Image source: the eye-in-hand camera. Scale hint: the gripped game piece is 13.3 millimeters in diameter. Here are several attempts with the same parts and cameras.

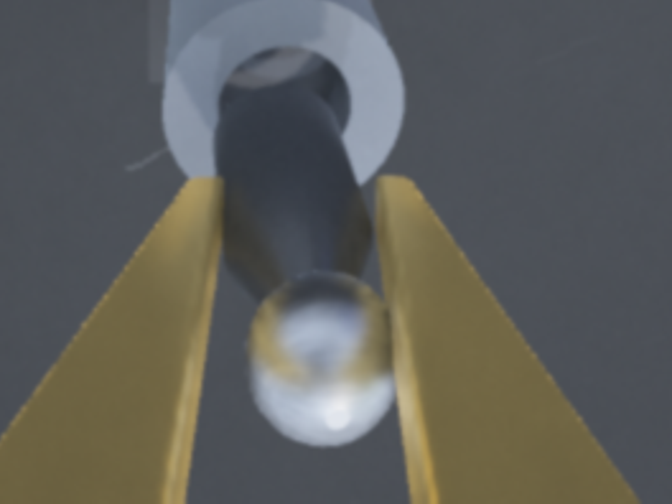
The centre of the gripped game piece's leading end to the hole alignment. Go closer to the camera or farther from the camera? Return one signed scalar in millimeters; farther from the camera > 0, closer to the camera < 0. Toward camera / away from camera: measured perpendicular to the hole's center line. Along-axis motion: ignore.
-0.8
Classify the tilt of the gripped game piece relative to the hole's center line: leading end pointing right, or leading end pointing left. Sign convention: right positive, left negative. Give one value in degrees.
-2
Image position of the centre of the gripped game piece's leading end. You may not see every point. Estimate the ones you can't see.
[275, 138]
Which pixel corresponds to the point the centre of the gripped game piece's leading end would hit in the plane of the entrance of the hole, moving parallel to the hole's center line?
[272, 117]

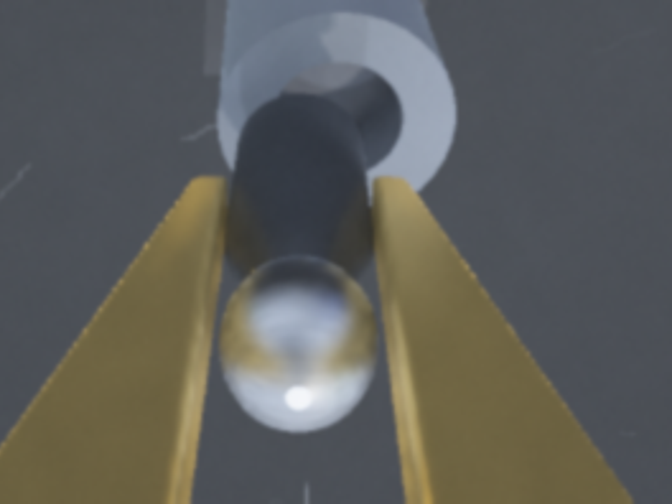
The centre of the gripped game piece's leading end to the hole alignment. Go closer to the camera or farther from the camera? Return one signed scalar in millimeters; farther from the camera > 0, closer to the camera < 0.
0.4
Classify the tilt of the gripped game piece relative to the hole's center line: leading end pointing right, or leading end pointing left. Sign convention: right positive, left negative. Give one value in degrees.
2
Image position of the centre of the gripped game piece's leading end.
[300, 150]
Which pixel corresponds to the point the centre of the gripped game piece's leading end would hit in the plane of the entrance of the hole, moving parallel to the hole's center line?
[298, 122]

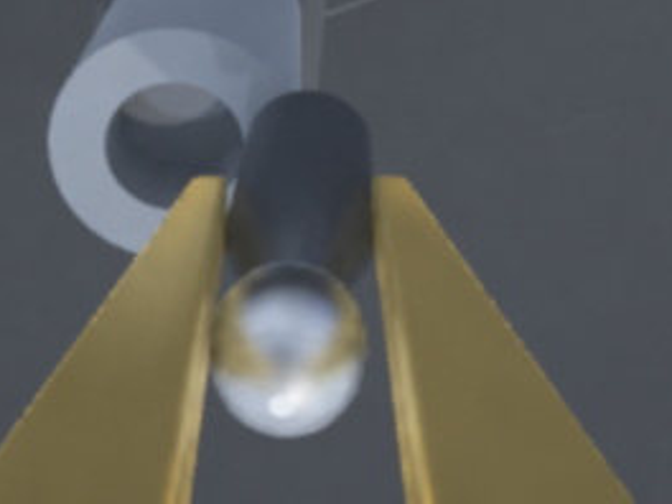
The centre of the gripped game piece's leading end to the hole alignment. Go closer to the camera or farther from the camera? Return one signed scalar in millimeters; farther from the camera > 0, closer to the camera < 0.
2.2
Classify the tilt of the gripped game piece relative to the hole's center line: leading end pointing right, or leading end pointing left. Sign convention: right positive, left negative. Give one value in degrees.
3
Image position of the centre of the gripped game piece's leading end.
[308, 146]
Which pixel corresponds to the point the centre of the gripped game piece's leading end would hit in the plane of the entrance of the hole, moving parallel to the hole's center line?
[308, 143]
